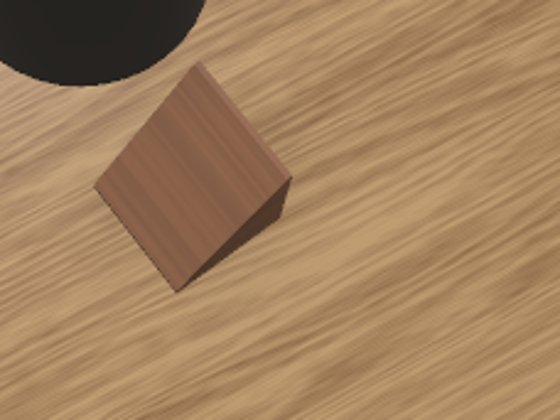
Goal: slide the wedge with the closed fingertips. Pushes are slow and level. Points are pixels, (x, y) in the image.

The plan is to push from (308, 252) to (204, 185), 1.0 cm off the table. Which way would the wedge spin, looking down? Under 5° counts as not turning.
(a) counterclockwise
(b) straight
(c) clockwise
b
